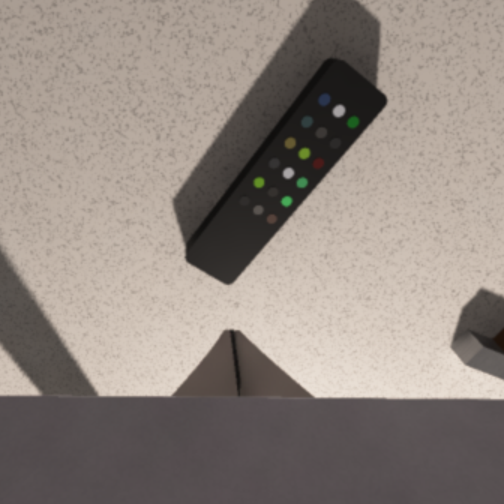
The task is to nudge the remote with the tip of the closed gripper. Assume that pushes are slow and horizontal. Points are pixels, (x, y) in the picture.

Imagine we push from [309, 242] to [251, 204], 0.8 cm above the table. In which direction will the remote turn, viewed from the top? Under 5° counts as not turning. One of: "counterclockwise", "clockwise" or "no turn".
clockwise
